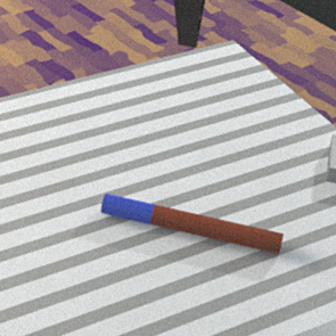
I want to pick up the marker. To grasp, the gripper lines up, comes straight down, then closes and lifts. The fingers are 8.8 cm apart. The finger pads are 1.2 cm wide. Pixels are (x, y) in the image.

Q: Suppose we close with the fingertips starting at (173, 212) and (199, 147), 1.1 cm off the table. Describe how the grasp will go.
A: A finger hits the marker on the way in.
